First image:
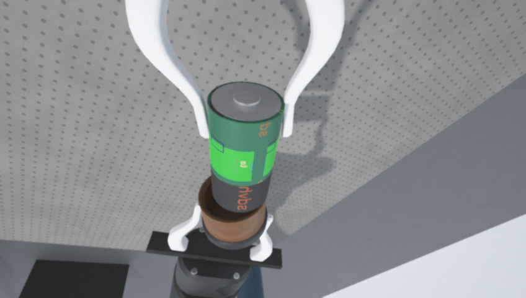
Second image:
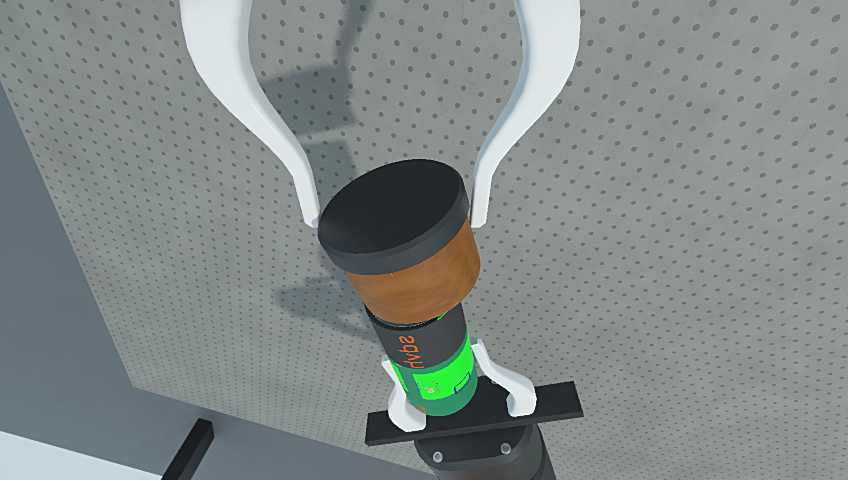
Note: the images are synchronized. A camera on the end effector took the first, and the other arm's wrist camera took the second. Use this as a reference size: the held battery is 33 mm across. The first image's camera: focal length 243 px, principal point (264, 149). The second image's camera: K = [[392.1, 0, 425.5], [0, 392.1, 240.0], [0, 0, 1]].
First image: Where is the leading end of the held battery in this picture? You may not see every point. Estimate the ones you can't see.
(240, 188)
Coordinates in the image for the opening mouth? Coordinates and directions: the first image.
(232, 192)
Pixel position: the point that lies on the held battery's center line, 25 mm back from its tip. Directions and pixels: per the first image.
(242, 159)
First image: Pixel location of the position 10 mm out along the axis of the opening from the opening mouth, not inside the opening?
(231, 182)
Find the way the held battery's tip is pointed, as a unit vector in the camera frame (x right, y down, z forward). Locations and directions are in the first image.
[-0.11, 0.73, 0.68]
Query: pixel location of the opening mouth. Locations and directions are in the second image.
(419, 271)
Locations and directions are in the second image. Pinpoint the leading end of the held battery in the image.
(410, 290)
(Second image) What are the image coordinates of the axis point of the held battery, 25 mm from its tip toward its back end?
(424, 332)
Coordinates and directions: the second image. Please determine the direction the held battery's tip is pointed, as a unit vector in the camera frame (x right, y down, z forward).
[-0.20, -0.73, -0.65]
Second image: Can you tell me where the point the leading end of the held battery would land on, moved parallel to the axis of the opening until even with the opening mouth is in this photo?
(404, 278)
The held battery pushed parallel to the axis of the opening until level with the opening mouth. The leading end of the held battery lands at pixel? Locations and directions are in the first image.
(240, 195)
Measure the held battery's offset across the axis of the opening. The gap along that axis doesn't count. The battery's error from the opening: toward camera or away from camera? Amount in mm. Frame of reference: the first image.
Toward camera, 2.6 mm.
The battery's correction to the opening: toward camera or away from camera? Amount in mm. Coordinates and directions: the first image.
Away from camera, 2.6 mm.
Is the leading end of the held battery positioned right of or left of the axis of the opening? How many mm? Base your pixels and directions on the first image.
5.0 mm right
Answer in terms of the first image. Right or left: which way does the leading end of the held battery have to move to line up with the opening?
Left
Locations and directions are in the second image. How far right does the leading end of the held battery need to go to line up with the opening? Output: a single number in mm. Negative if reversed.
+5.6
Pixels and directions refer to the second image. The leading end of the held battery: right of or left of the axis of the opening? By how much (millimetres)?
5.6 mm left
